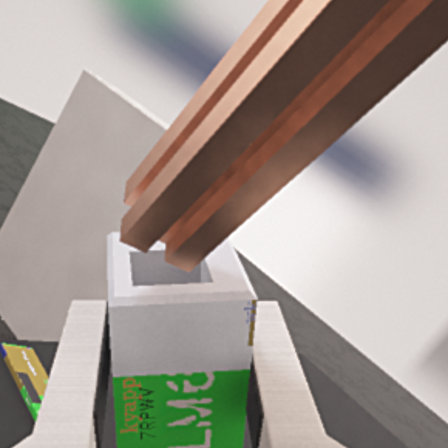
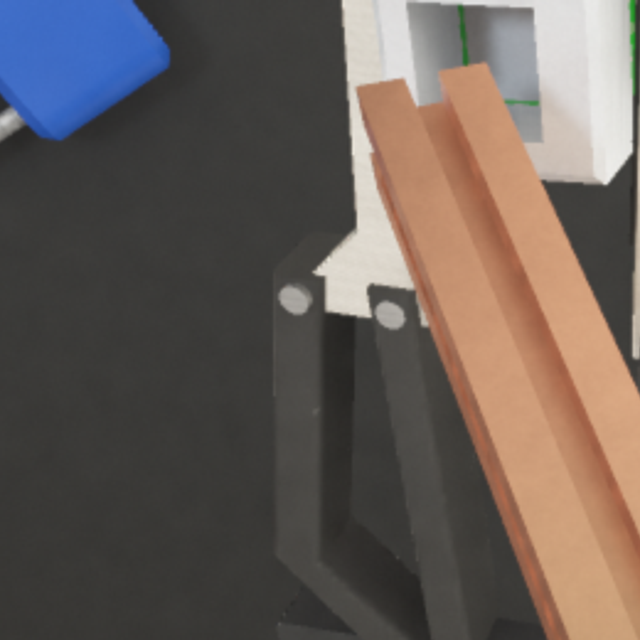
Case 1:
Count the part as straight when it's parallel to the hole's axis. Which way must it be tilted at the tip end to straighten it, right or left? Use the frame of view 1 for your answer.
right
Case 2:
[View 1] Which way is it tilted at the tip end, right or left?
left
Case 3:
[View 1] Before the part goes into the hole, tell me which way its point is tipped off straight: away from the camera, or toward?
Away
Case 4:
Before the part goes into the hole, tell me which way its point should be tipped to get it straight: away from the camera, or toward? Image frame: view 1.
Toward
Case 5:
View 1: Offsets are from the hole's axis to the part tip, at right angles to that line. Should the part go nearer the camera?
No
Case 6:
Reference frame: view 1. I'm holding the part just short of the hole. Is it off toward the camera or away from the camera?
It's off toward the camera.
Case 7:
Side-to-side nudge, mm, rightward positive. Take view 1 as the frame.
2 mm
